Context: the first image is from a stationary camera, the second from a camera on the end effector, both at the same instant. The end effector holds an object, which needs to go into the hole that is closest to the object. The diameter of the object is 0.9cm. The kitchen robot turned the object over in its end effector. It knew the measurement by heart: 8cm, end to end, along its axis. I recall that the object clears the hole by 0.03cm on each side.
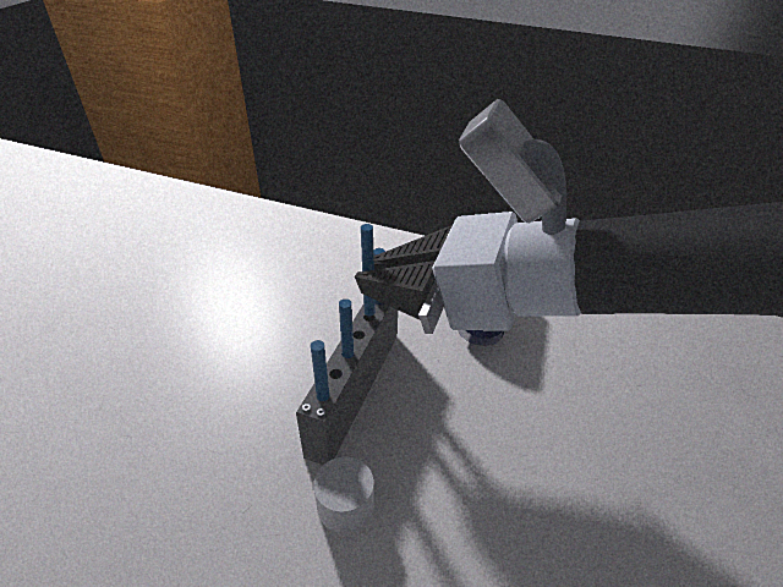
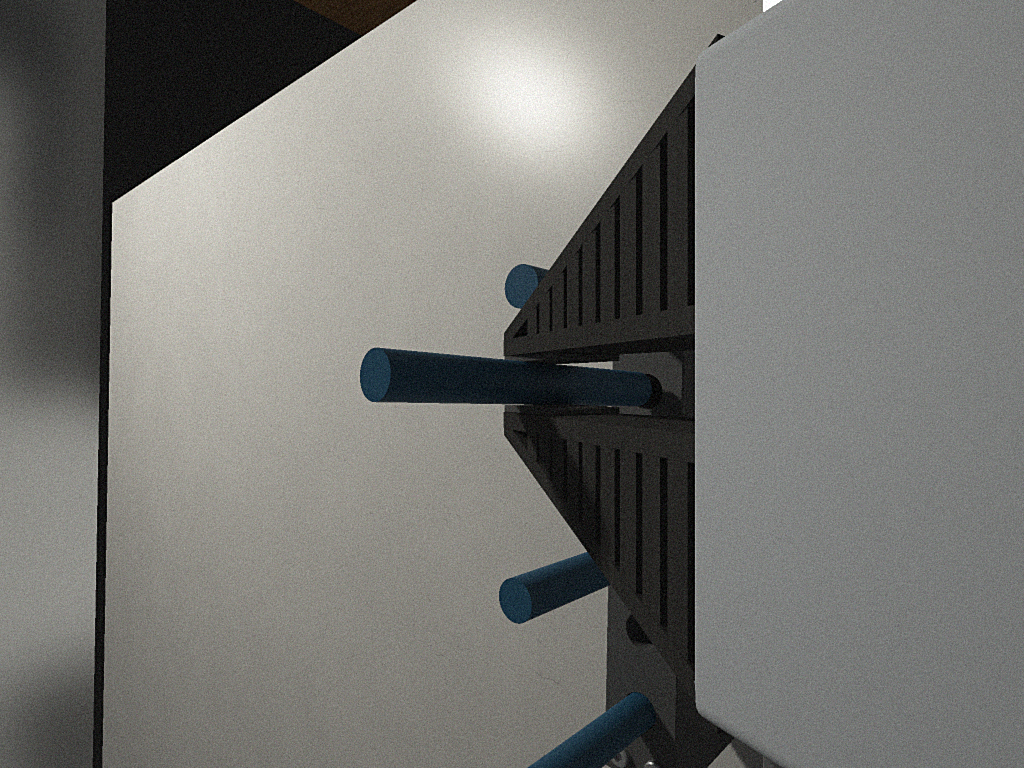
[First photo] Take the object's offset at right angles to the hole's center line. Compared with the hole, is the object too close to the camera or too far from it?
Too far
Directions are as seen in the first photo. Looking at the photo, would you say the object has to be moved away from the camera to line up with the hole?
No
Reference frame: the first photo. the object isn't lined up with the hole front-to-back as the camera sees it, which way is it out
back, away from the camera
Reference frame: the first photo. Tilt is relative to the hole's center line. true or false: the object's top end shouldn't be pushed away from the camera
true
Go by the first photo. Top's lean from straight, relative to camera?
2° away from the camera.
